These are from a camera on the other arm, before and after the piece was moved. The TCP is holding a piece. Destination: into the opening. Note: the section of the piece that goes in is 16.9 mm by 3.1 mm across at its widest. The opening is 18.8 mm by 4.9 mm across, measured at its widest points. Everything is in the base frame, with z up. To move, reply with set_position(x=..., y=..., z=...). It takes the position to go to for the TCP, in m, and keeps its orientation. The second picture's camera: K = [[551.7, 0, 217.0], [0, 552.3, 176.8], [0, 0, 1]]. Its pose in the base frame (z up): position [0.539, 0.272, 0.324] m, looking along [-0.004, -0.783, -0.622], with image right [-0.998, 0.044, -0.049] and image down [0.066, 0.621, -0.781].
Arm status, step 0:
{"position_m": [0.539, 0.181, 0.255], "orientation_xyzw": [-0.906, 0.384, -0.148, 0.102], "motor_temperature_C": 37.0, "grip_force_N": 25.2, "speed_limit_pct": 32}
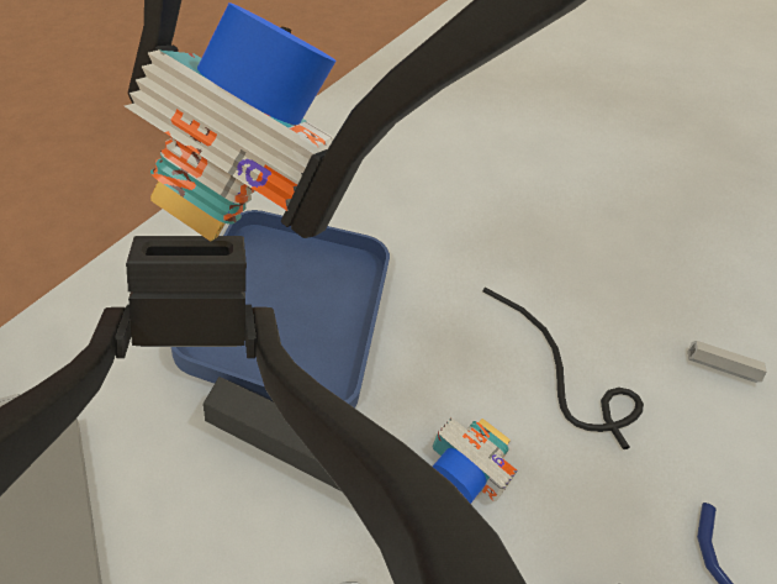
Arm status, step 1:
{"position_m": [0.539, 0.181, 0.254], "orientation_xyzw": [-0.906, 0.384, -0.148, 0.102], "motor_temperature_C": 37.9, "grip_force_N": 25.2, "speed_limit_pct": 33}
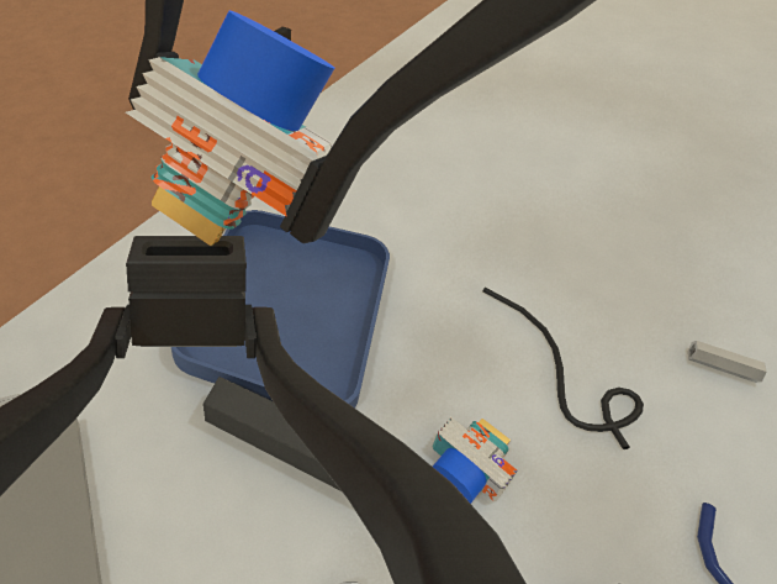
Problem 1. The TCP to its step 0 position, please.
set_position(x=0.539, y=0.181, z=0.255)
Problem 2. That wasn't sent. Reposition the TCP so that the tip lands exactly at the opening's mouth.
set_position(x=0.539, y=0.181, z=0.247)
